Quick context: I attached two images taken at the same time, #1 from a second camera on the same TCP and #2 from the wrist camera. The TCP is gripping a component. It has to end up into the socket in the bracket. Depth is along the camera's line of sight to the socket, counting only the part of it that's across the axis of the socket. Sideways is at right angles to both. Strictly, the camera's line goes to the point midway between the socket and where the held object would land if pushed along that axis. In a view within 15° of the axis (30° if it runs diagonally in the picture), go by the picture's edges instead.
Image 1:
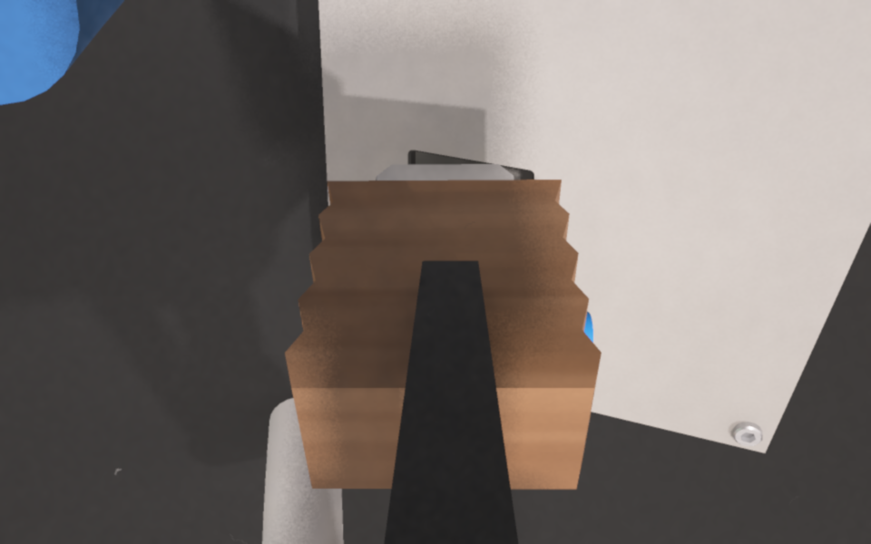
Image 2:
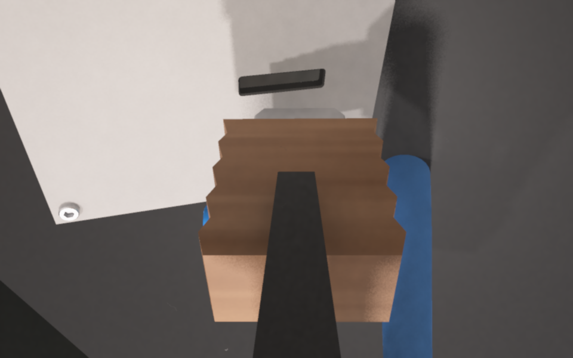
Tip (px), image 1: (444, 174)
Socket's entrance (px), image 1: (469, 174)
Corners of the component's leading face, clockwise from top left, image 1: (389, 164), (500, 164), (499, 184), (390, 184)
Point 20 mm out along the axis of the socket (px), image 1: (443, 220)
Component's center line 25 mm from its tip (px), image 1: (444, 250)
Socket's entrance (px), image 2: (282, 82)
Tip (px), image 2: (299, 114)
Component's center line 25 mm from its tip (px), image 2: (300, 164)
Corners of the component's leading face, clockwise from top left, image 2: (263, 108), (335, 107), (335, 121), (263, 121)
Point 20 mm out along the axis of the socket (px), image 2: (300, 118)
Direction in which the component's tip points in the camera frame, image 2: [0.01, -0.63, 0.78]
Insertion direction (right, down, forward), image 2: [-0.26, -0.65, 0.71]
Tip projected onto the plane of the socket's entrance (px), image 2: (289, 95)
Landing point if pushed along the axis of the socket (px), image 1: (459, 151)
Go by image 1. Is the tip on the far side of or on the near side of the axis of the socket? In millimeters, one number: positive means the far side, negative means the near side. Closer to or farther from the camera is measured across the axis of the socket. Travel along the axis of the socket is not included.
-4
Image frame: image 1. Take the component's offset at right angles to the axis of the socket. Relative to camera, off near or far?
Near
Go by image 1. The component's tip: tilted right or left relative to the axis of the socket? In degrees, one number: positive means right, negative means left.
-16
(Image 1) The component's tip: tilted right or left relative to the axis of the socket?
Left
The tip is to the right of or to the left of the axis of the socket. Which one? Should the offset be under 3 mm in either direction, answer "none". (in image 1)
Left
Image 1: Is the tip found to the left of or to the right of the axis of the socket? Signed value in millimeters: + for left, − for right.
4
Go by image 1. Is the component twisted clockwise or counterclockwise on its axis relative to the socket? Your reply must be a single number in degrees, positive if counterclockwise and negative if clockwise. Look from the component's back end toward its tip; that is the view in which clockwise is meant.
3
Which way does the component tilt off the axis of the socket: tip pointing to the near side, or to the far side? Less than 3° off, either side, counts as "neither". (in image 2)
Far side
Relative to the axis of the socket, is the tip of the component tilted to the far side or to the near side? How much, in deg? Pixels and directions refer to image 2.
Far side, 10°
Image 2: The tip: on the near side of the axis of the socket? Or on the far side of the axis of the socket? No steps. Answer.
Far side
